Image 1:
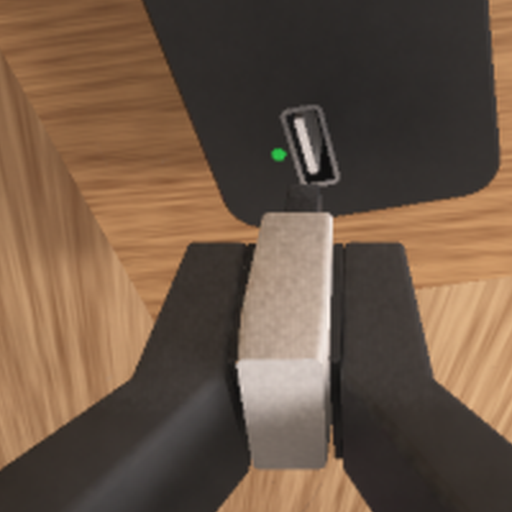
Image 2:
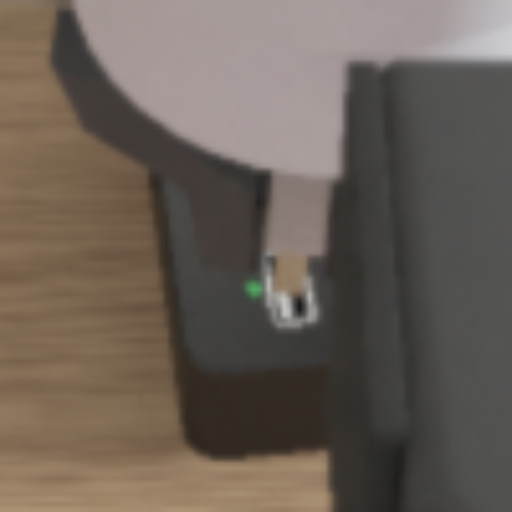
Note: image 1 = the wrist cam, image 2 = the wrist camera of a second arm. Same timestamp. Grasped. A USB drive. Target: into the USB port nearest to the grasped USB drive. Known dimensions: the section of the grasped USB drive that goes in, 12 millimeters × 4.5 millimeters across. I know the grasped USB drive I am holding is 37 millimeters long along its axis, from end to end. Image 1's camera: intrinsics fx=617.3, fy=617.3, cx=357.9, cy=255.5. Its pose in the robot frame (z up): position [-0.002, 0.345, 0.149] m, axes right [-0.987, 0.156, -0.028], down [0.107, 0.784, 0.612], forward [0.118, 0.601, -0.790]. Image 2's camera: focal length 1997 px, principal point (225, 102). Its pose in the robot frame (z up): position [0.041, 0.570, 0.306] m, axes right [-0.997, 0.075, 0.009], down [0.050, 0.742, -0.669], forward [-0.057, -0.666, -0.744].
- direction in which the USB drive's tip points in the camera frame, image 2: [-0.05, 0.70, 0.72]
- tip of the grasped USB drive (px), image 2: (290, 263)
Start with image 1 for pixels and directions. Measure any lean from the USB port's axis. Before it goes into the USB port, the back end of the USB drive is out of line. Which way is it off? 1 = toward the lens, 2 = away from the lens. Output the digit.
1
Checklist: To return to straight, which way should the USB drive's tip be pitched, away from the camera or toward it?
The tip should be pitched 3° toward the camera.
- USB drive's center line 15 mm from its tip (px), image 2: (298, 194)
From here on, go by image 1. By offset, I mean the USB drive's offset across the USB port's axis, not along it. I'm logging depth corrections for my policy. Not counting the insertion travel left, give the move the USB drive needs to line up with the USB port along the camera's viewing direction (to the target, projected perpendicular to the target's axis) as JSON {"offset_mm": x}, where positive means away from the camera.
{"offset_mm": -5.0}
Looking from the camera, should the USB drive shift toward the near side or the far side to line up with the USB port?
Near side
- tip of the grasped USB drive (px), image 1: (306, 220)
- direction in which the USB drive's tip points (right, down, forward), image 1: [-0.01, -0.58, 0.82]
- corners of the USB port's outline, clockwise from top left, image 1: (284, 114), (317, 108), (335, 179), (305, 184)
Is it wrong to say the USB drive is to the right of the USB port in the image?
No
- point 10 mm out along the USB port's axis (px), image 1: (305, 180)
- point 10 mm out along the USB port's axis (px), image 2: (290, 246)
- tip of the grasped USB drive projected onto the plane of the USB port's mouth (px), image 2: (287, 314)
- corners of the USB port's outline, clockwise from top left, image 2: (266, 256), (298, 252), (311, 319), (277, 322)
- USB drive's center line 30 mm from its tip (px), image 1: (290, 369)
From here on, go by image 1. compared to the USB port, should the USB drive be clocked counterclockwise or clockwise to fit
counterclockwise
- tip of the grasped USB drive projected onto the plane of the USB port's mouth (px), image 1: (313, 176)
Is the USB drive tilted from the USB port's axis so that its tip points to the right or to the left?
left
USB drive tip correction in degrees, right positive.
2
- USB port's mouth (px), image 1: (311, 148)
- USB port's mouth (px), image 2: (288, 287)
